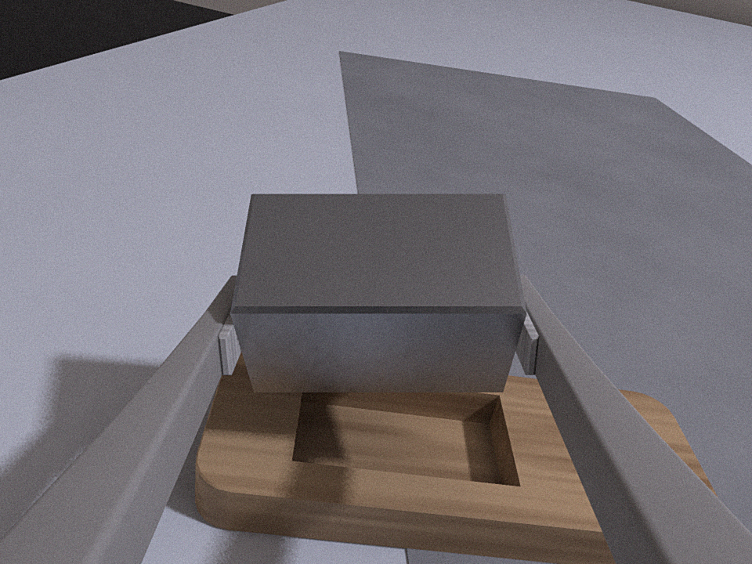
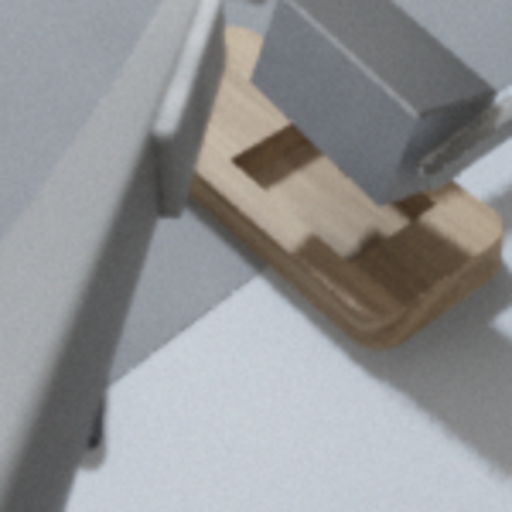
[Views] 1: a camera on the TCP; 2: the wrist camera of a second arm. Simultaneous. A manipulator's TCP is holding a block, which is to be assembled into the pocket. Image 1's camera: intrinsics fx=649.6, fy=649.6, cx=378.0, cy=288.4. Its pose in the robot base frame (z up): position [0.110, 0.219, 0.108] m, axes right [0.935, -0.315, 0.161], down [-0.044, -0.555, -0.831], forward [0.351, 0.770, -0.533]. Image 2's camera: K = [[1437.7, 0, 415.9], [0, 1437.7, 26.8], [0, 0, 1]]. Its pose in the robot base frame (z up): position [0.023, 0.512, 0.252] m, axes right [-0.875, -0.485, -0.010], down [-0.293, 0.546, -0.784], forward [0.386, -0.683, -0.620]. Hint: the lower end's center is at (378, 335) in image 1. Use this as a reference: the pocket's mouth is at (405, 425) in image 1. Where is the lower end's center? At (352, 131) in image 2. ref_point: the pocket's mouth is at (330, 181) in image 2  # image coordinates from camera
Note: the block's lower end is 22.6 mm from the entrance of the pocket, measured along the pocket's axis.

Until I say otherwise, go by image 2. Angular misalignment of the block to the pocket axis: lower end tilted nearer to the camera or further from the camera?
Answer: Nearer
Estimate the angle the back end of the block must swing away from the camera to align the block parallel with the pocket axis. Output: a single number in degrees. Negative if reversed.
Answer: -5
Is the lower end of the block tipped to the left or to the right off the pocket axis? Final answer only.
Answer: Left
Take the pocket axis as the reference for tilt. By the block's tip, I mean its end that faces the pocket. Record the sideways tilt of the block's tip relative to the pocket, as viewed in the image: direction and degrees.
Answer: Left, 20°
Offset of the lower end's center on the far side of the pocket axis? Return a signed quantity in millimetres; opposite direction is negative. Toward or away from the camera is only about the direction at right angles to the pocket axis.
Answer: -8
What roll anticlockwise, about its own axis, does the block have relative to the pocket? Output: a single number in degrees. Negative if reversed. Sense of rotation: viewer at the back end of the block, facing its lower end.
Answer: 2
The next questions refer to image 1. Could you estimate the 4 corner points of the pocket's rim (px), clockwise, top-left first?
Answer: (305, 371), (499, 395), (520, 486), (291, 461)
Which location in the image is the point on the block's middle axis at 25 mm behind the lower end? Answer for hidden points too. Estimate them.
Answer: (378, 248)
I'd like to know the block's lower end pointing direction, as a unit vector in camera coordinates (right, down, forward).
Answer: [0.00, 0.62, 0.78]
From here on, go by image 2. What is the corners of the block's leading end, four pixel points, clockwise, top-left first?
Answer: (253, 85), (330, 64), (453, 177), (378, 206)
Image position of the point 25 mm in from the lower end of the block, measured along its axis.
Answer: (388, 43)
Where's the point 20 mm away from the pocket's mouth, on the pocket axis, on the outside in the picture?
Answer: (326, 119)
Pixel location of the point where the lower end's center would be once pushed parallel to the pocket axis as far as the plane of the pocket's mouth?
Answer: (356, 202)
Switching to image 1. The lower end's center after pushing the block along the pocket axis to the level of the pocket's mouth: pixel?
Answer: (361, 419)
